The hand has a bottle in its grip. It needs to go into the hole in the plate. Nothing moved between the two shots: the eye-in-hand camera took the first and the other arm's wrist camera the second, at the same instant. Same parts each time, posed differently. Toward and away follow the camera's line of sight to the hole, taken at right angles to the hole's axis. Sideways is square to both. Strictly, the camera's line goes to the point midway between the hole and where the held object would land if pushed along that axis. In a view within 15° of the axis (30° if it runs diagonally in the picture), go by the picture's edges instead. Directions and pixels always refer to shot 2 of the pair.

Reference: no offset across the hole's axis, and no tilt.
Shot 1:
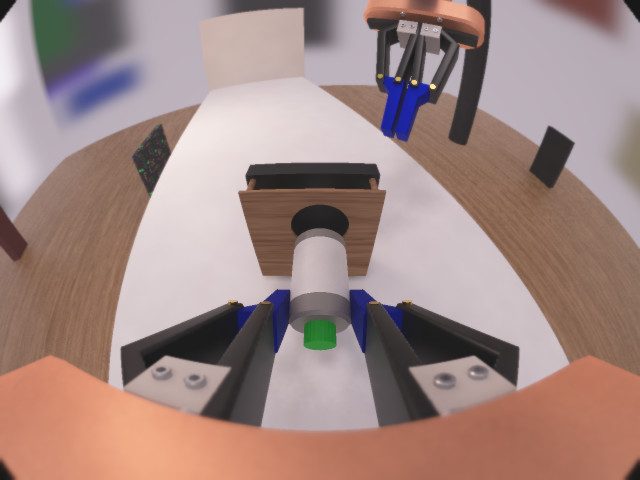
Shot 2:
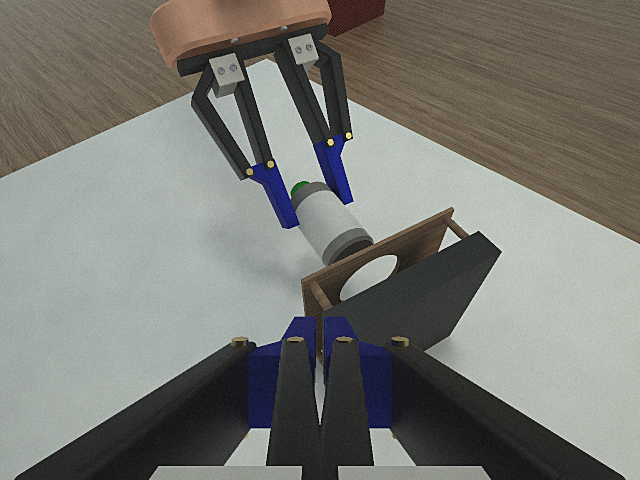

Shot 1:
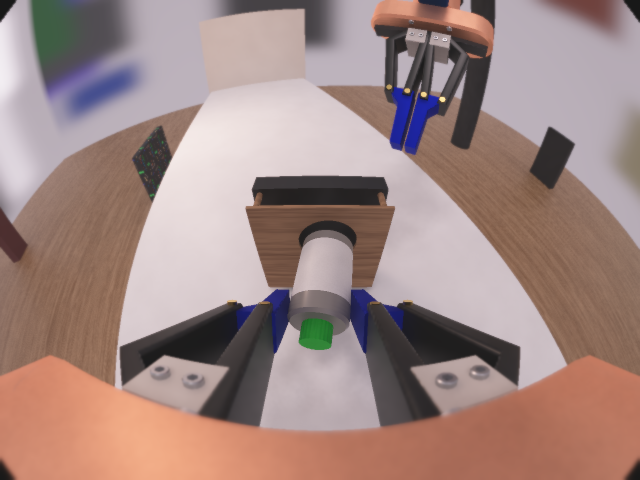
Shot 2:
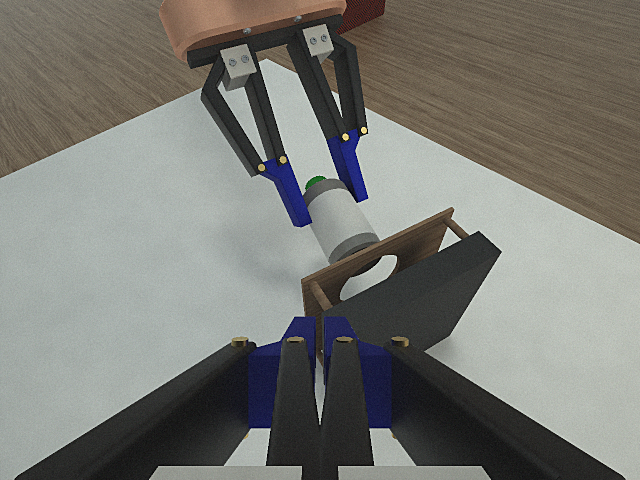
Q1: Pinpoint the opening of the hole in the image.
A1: (367, 277)

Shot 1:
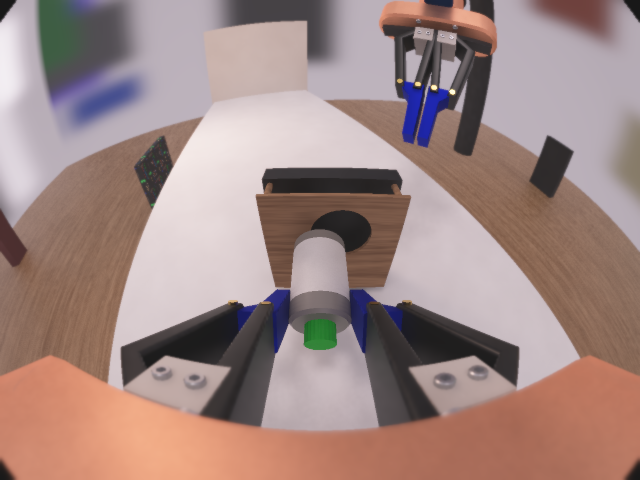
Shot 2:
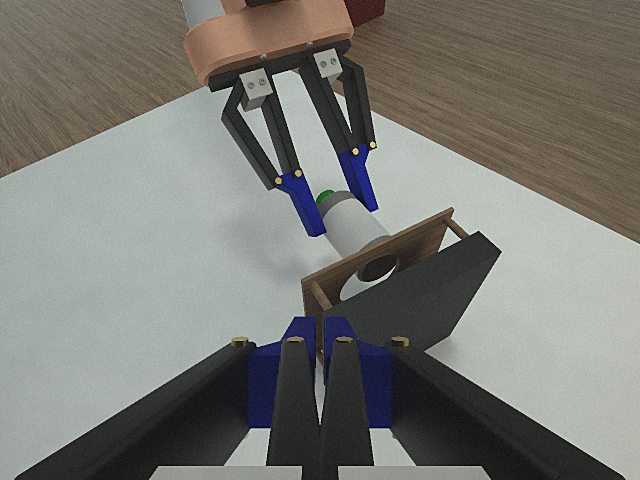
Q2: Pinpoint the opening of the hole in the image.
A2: (367, 277)

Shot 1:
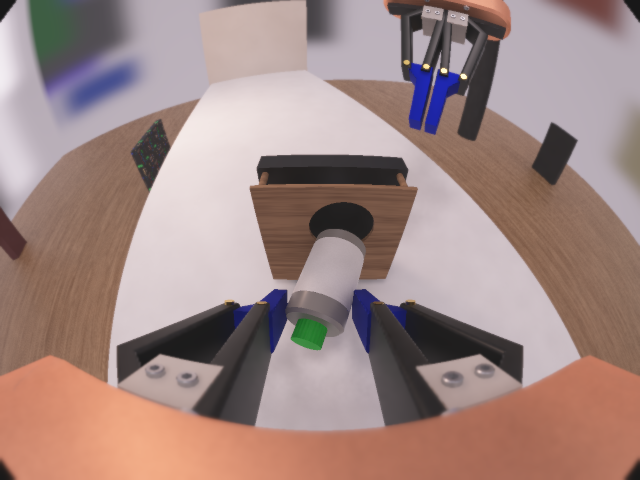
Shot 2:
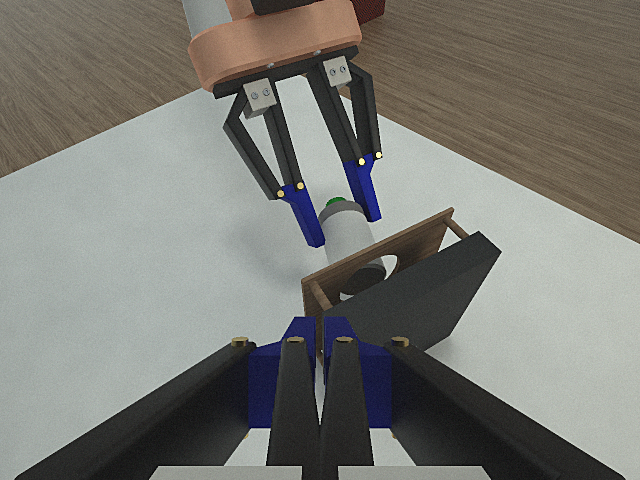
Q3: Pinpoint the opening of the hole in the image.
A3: (367, 277)

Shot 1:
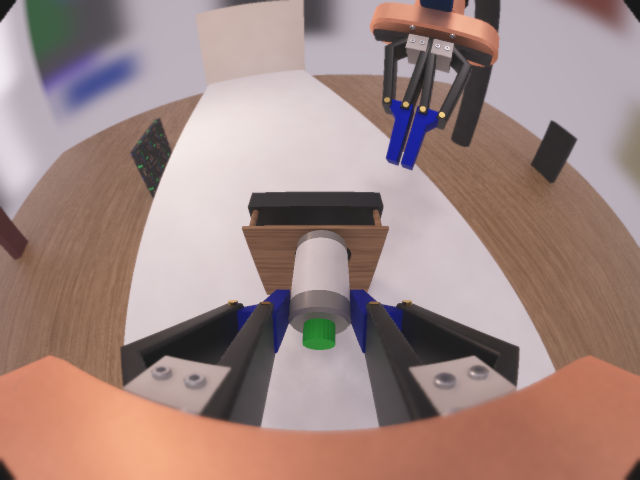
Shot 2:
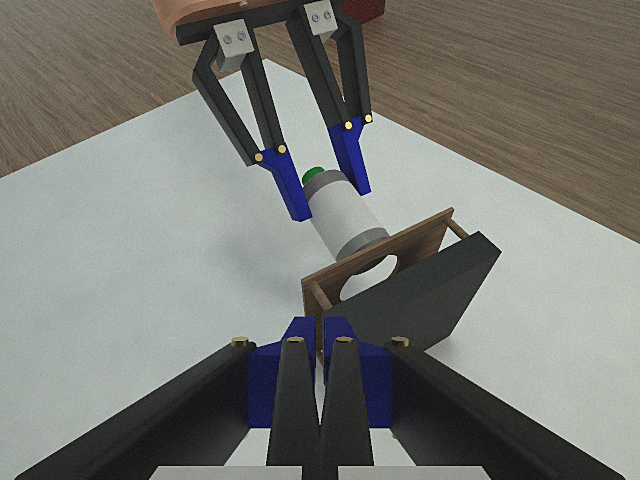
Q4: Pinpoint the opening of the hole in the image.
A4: (367, 277)
